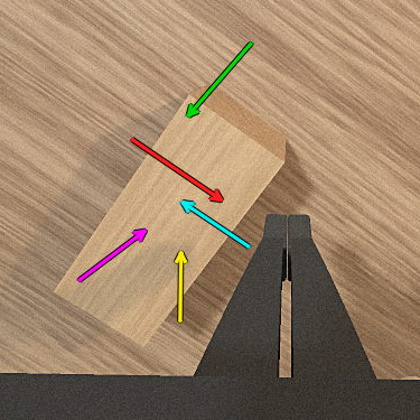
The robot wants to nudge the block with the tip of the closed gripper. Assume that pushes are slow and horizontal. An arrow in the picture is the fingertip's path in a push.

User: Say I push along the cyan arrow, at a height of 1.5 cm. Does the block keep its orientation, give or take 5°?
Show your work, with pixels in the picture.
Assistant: The push goes from (248, 246) to (183, 202).
In the picture, it goes mostly left.
The center of mass is at (178, 208). Projected to the push's height, it's at (183, 201).
The push's line passes through the center of mass.
Pushing left, through the center of mass, slides it with almost no turn.
Answer: Yes.
